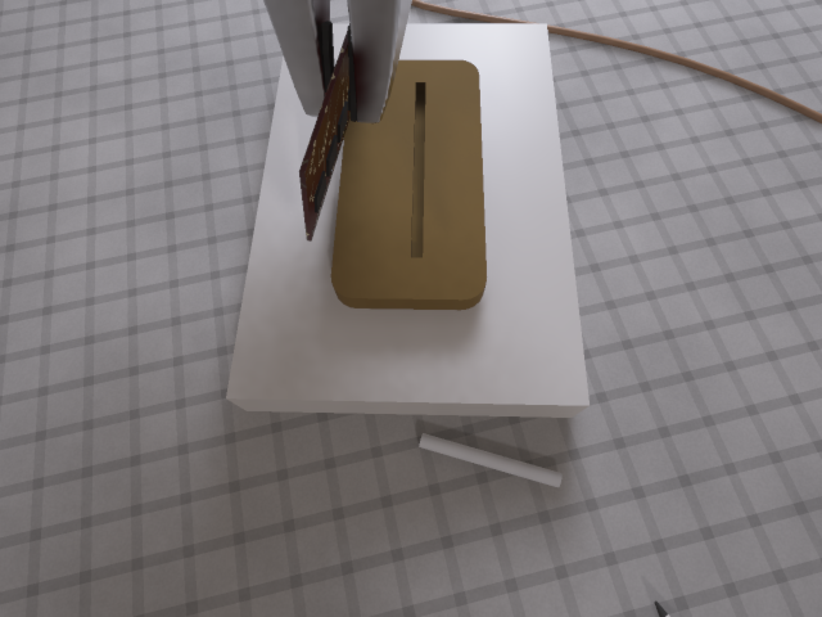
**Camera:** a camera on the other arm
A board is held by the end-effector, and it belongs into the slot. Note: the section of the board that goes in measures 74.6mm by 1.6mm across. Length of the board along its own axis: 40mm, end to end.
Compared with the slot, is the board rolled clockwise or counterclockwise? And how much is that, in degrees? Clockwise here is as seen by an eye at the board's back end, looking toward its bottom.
Clockwise, 10°

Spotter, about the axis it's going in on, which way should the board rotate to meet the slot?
Counterclockwise

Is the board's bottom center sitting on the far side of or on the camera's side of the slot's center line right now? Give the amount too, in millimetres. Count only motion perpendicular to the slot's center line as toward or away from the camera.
Far side, 8.0 mm

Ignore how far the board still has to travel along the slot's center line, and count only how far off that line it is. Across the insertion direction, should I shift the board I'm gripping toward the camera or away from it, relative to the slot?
I should shift it toward the camera.

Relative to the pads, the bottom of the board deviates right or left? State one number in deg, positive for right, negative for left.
-13

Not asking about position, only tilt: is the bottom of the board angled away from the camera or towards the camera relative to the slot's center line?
Away

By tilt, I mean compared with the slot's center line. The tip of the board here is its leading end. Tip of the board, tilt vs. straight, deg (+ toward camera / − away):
-5°

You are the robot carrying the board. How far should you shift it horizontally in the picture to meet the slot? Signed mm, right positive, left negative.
+28.6 mm

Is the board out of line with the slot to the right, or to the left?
left

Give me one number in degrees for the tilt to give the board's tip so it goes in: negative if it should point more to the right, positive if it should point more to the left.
-9°

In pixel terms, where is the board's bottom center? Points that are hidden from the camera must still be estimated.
(337, 151)

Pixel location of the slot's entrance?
(418, 162)

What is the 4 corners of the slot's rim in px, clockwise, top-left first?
(415, 82), (425, 82), (422, 257), (410, 257)

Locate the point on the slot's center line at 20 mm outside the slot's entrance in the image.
(418, 122)

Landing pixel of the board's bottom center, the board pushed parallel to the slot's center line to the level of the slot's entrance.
(338, 153)

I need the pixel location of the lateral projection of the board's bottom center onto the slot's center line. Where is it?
(418, 160)
